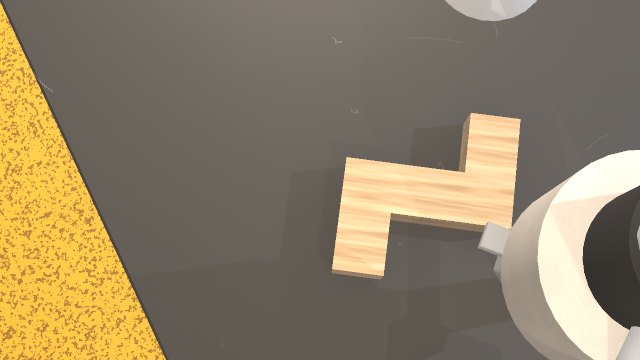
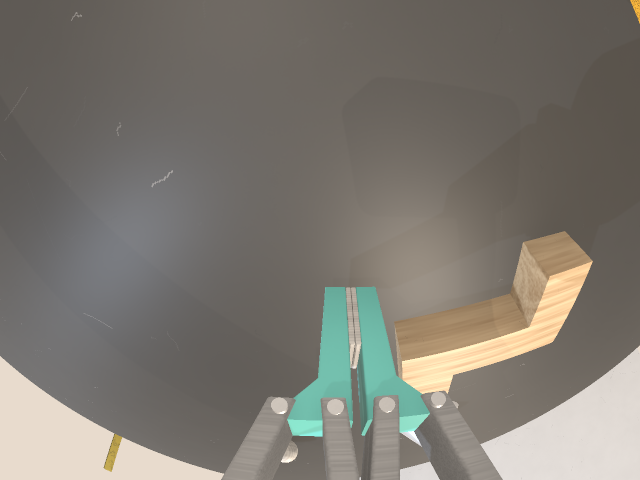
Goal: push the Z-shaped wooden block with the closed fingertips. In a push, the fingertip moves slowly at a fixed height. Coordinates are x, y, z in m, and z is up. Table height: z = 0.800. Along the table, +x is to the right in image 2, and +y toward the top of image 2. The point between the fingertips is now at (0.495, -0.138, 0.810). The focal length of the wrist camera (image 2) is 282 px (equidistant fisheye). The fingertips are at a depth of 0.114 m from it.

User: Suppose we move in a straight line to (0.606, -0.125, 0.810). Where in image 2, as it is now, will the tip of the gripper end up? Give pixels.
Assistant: (563, 271)

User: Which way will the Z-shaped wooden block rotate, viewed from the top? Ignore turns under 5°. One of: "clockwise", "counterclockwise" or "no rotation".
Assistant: clockwise

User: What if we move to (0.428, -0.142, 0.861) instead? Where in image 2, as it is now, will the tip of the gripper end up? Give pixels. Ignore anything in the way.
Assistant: (159, 404)

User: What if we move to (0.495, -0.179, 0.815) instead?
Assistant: (343, 362)

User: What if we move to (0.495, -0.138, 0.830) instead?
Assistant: (352, 341)

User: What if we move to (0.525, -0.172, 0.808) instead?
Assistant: (403, 341)
